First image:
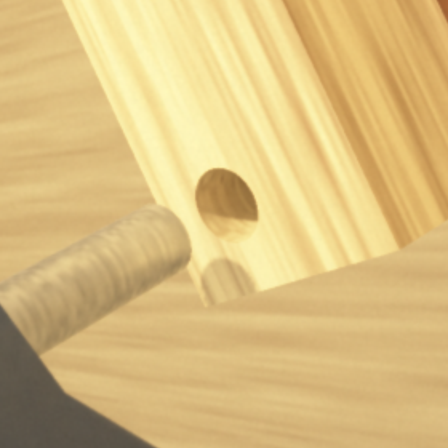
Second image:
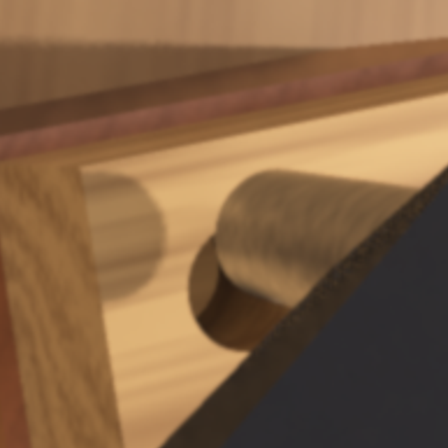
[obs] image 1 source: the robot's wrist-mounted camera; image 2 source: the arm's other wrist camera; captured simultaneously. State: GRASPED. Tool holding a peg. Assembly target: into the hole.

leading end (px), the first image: x=161, y=238
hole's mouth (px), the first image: x=225, y=205
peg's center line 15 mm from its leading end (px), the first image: x=54, y=299
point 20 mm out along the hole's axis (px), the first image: x=79, y=279
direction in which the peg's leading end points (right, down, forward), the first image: [0.73, -0.36, 0.58]
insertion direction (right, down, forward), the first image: [0.76, -0.34, 0.55]
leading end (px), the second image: x=275, y=233
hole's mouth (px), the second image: x=249, y=286
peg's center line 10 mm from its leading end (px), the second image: x=344, y=248
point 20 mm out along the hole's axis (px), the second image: x=395, y=311
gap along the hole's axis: 6.3 mm
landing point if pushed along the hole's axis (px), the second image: x=235, y=229
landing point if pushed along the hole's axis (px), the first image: x=203, y=217
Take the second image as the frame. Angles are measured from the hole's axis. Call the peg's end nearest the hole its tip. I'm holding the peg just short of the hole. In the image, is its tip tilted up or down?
Up
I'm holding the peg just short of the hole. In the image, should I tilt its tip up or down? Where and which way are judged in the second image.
Down
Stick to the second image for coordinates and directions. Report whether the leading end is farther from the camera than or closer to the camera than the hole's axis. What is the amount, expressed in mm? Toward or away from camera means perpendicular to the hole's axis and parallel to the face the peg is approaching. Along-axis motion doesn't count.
closer, 1.4 mm
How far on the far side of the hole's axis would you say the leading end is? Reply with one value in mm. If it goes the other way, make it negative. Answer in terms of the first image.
3.5
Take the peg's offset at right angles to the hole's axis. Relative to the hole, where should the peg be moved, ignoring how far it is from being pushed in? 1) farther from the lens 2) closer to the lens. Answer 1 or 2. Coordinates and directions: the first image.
2
